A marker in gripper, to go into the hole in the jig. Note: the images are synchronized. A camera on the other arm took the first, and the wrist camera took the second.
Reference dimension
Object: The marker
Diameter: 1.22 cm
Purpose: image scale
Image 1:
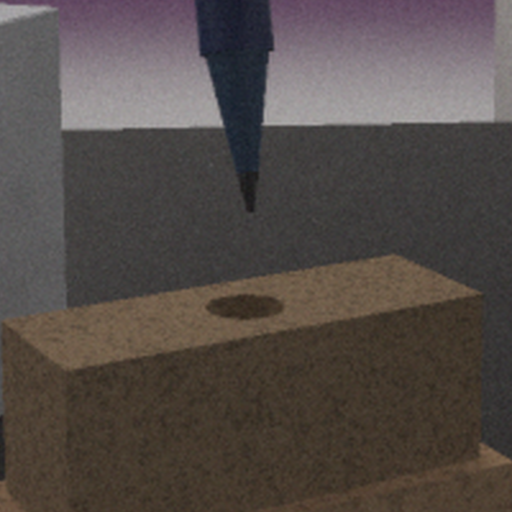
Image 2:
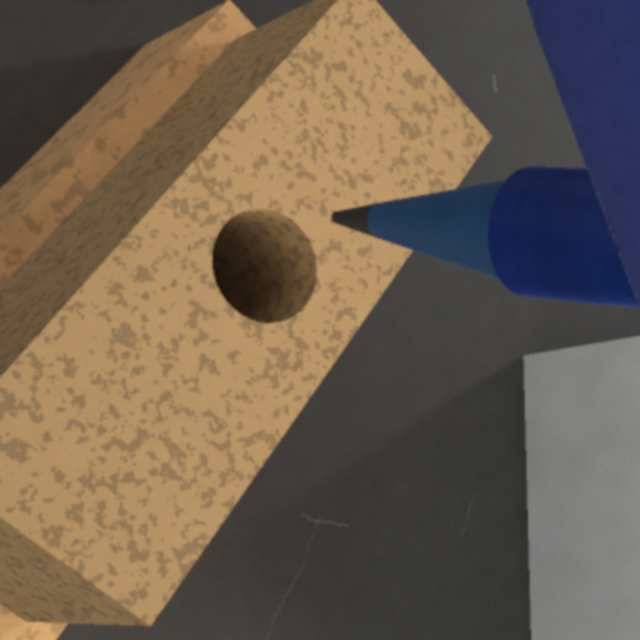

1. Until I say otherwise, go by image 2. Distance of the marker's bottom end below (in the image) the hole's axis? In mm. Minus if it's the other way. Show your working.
Leading end at [335, 217], hole at [266, 265]
Gap along the axis ≈ 16.6 mm
Pushed straight in, it lands at [249, 244]
Its miss has a component of 25.5 px up in the image
Scale that way ≈ 9.01 px/mm
Offset = 25.5 / 9.01 = 2.8 mm
Final answer: -2.8
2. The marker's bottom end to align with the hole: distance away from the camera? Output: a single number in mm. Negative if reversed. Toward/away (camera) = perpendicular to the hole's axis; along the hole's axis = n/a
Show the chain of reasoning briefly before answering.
Image 2: leading end at [335, 217], hole at [266, 265]
Image 1: leading end at [251, 212], hole at [245, 306]
Let g be the gap along the axis, d the offset away from image 2's camera, and s the offset downward in image 2
s ≈ -2.8 mm
In image 2 it looks 7.9 mm out along the axis: 0.54 g + 0.84 d + 0.01 s = 7.9
In image 1 it looks 14.9 mm out along the axis: 0.95 g + 0.02 d + 0.31 s = 14.9
Solving: g = 16.6 mm, d = -1.2 mm
Final answer: +1.2
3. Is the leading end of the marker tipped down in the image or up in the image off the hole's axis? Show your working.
Leading end at [335, 217]
30 mm back along its center line: [567, 234]
If it were straight, that would be at [530, 156]
The difference has a component of 85.8 px down in the image
At about 11.11 px/mm, that's 85.8 / 11.11 = 7.7 mm
Its rear end leans asin(7.7 / 30) = 15° that way, so its leading end points up in the image
Final answer: Up
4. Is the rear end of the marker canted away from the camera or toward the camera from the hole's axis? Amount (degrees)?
5 degrees away
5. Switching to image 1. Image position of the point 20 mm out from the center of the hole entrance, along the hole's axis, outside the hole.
[244, 187]
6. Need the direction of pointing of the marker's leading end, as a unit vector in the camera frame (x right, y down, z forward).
[0.09, 0.99, -0.10]
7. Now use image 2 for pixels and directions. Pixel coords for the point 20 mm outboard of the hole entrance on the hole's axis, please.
[372, 235]
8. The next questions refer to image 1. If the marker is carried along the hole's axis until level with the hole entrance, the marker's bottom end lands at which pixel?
[251, 312]
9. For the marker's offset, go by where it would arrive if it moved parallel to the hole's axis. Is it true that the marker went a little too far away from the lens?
No
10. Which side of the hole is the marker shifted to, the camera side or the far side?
The camera side, 2.9 mm.
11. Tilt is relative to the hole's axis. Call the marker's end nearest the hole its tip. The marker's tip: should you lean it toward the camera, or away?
away
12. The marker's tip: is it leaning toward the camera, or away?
toward
